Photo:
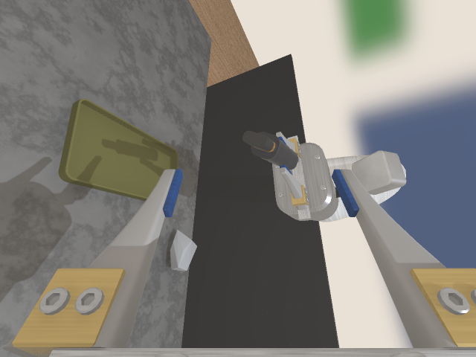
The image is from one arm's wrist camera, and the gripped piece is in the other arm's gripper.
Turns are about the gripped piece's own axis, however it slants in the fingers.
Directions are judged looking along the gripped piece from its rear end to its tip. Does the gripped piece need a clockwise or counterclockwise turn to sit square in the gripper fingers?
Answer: Clockwise
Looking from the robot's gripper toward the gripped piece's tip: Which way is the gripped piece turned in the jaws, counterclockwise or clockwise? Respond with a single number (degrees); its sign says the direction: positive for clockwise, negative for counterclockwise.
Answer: -32
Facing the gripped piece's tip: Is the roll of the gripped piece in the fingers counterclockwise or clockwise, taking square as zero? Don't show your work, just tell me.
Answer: Clockwise
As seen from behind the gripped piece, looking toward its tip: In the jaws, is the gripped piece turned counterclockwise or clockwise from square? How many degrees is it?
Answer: Counterclockwise, 32 deg
